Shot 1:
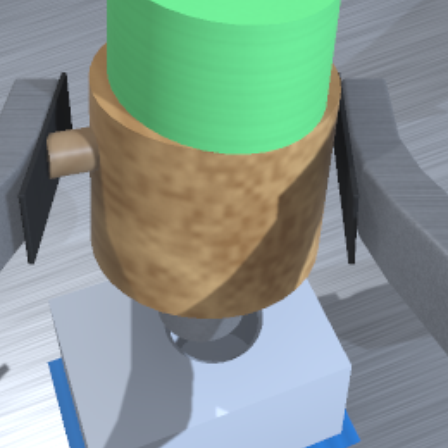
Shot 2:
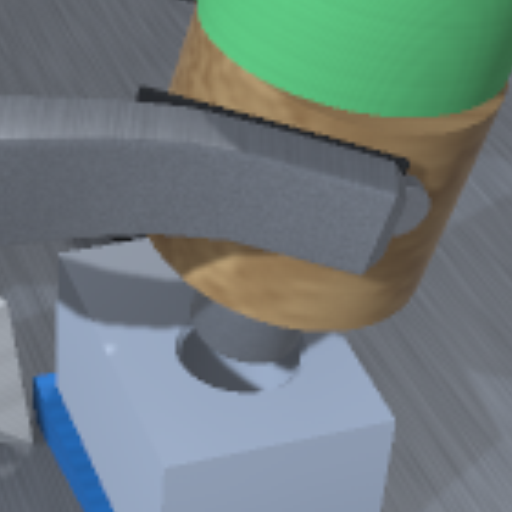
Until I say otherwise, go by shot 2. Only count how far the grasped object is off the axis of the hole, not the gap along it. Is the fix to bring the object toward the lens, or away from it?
Toward the lens, 2.3 mm.
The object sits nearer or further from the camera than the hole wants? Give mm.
Further, 2.3 mm.
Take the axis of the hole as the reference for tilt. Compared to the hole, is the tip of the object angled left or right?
Left.
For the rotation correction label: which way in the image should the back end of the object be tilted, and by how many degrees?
Left, 11.8°
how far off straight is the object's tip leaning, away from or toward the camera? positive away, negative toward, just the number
+3.1°
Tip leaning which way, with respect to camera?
Away from the camera.
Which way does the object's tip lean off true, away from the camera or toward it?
Away
